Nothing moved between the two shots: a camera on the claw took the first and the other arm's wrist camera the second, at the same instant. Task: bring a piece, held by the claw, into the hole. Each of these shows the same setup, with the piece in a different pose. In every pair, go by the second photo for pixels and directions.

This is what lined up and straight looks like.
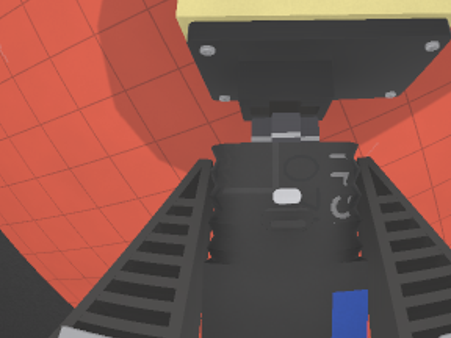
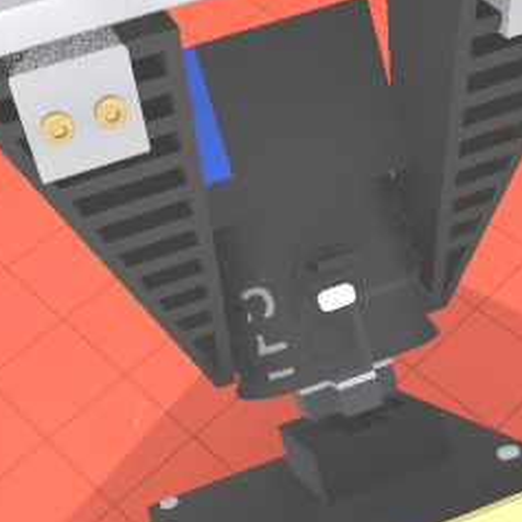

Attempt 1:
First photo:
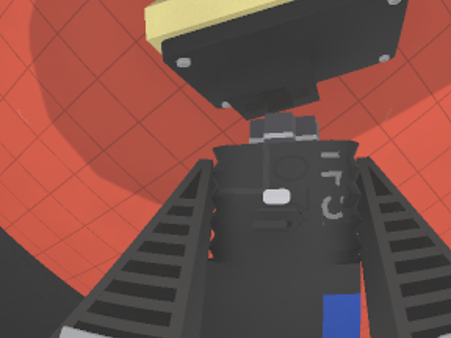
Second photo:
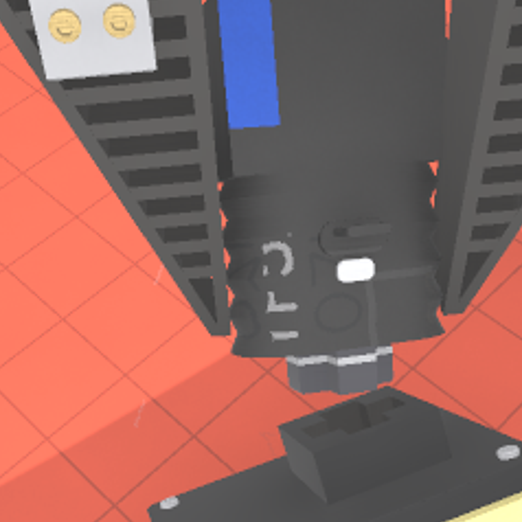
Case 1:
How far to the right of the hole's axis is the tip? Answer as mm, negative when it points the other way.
-0.7
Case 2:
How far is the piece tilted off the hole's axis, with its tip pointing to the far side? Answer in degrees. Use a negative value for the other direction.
-3
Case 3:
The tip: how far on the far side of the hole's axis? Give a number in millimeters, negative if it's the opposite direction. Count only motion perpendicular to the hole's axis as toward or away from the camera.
-2.4
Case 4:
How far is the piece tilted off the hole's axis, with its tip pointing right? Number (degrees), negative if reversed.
-12
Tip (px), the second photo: (340, 385)
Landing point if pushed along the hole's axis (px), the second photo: (351, 420)
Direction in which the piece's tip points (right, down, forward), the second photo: [0.09, 0.98, 0.20]

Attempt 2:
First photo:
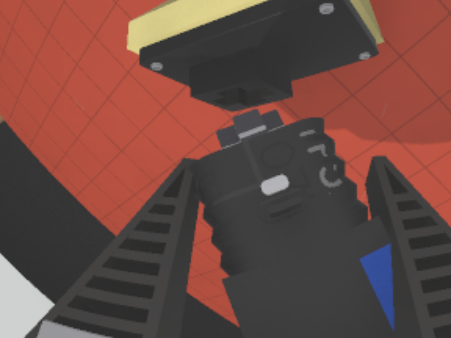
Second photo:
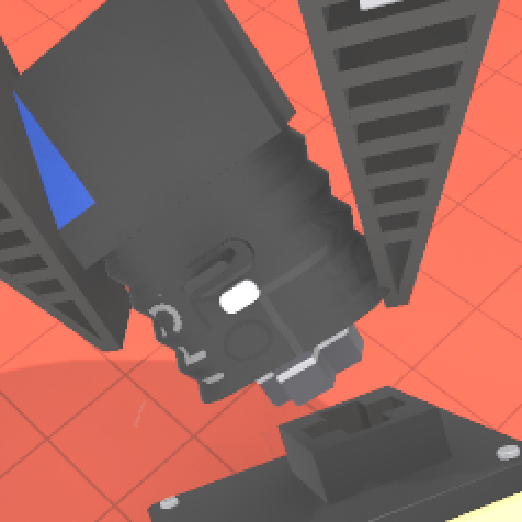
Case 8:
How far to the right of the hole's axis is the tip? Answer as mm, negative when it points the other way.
-4.0
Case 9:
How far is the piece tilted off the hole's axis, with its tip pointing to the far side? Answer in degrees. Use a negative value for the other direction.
5
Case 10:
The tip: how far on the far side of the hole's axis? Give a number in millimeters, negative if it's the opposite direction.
-13.1
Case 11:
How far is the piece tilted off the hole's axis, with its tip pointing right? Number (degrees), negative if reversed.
17
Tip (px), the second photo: (321, 375)
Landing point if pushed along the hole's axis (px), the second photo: (339, 439)
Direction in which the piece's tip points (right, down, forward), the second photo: [0.57, 0.78, 0.26]

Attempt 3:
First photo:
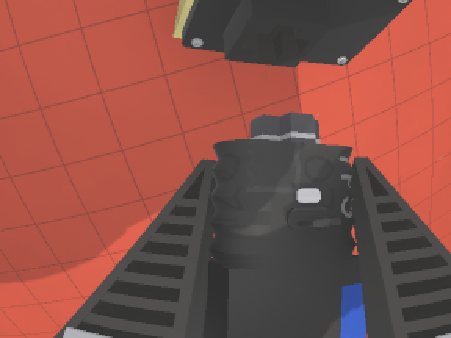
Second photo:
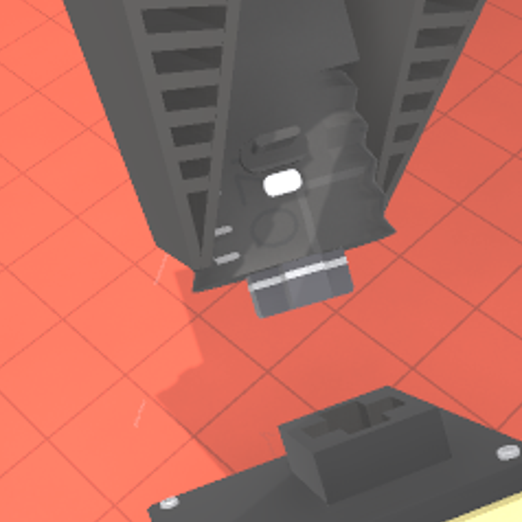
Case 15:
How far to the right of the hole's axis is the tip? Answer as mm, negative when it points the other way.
-3.1
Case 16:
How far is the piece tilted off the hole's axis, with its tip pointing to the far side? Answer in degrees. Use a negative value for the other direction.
-9
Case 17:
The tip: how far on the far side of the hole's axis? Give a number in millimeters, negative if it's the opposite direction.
4.2
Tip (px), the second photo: (305, 305)
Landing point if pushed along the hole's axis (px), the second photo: (337, 415)
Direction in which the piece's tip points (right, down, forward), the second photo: [0.28, 0.96, 0.08]
